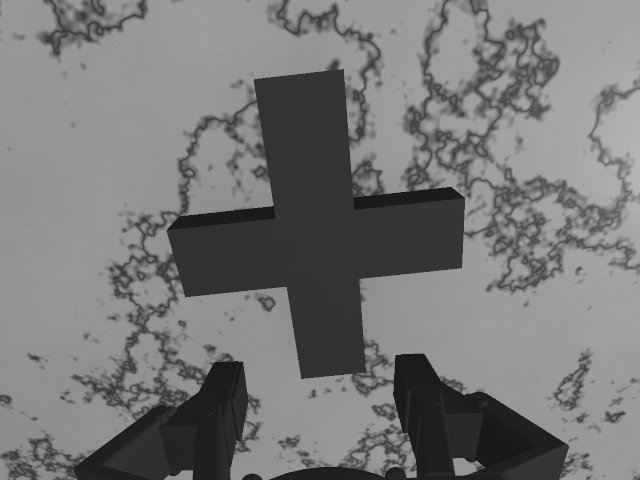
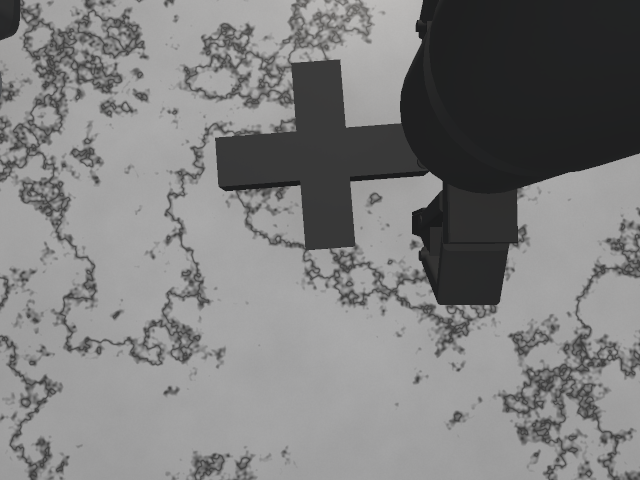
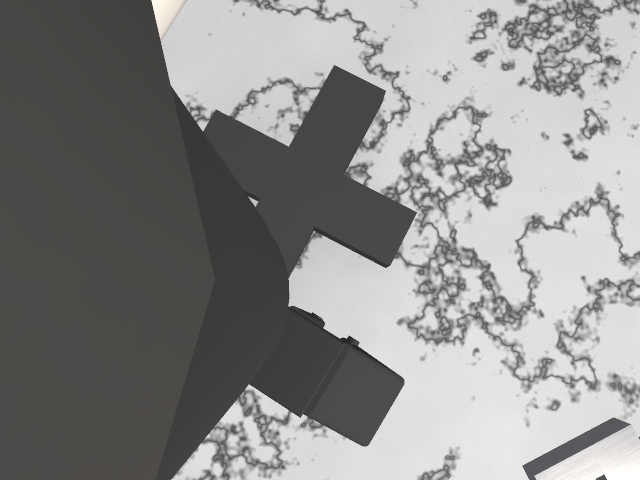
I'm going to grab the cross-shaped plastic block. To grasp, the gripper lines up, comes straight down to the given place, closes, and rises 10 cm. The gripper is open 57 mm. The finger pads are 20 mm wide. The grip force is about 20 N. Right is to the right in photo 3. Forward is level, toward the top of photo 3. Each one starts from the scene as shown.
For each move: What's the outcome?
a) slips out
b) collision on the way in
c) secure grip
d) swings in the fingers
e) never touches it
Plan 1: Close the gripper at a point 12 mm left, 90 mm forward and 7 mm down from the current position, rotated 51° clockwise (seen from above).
b
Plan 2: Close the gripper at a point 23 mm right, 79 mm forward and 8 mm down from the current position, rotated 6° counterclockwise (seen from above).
b
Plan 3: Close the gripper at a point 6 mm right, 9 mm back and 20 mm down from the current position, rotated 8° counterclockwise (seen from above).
b
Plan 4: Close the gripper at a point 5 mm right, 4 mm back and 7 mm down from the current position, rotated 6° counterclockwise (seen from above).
c
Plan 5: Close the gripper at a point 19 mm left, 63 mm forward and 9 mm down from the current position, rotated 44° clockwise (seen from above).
a
